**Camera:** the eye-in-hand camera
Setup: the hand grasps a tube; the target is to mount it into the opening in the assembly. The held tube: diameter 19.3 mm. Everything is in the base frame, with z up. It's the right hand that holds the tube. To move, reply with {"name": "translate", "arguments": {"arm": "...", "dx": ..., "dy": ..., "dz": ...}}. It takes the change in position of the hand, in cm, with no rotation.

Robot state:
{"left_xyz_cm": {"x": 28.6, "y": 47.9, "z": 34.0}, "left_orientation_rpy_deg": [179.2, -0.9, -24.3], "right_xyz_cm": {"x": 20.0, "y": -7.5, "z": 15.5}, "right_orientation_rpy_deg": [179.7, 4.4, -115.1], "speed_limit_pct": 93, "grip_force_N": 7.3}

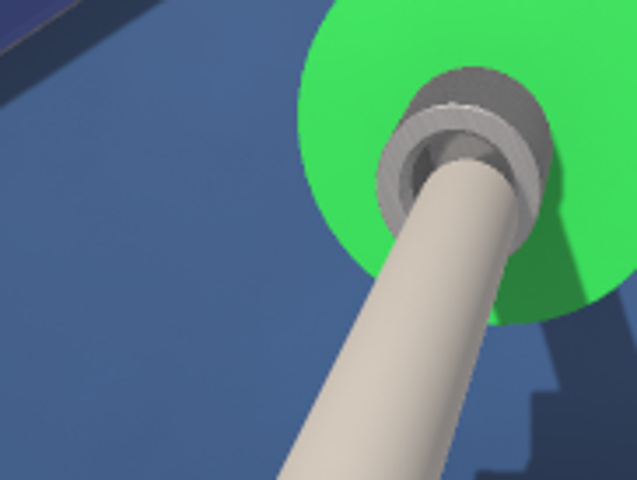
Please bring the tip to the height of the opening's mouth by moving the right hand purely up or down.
{"name": "translate", "arguments": {"arm": "right", "dx": 0.0, "dy": 0.0, "dz": -0.5}}
